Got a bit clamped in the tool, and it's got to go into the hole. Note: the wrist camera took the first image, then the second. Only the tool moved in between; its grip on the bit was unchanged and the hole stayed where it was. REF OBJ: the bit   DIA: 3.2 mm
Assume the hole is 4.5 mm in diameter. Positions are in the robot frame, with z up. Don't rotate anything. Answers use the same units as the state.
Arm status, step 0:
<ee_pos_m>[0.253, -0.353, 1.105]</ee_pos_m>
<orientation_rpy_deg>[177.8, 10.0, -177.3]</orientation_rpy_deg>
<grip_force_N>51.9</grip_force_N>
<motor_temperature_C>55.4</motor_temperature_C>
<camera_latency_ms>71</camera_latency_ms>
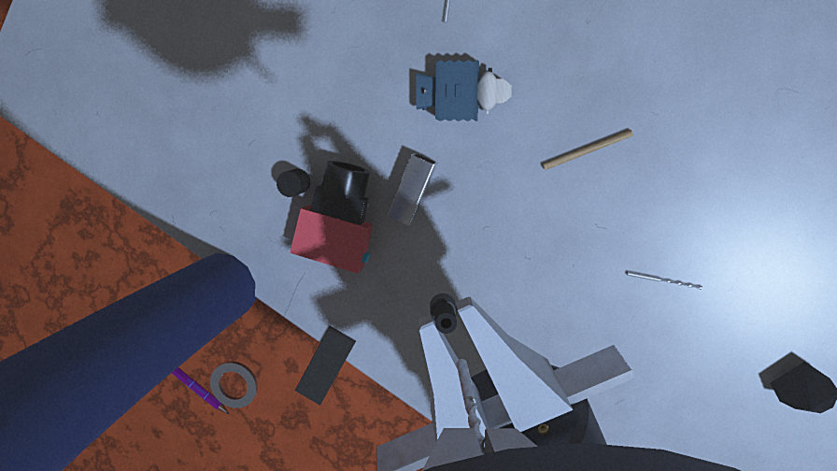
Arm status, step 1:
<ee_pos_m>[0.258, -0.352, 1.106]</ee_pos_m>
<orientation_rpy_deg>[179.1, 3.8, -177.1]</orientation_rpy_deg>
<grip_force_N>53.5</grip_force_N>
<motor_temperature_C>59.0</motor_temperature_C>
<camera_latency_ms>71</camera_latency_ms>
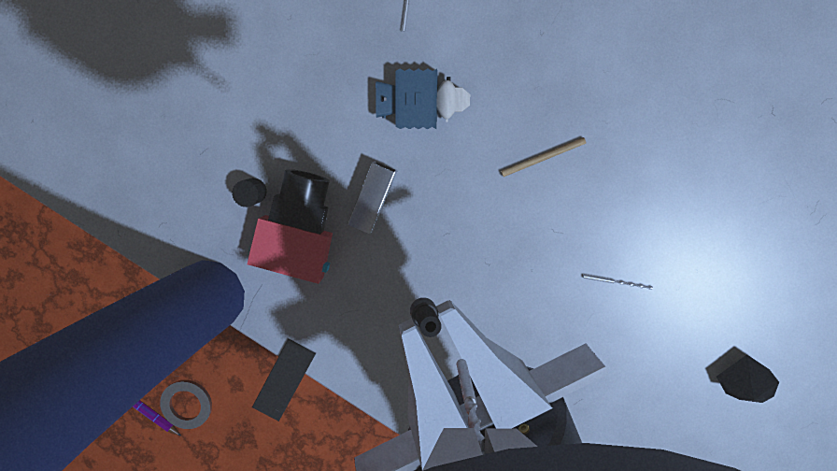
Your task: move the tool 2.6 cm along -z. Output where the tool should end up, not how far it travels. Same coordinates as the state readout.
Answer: [0.258, -0.352, 1.080]

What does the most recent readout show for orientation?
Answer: [179.1, 3.8, -177.1]
